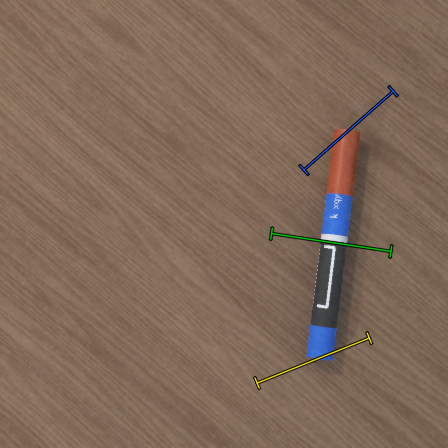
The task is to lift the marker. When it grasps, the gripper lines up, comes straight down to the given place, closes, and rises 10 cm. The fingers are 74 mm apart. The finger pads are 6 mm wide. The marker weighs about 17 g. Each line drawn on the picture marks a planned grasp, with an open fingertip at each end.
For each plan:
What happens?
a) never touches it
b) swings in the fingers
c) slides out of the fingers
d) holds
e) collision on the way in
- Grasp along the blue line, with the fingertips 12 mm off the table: c
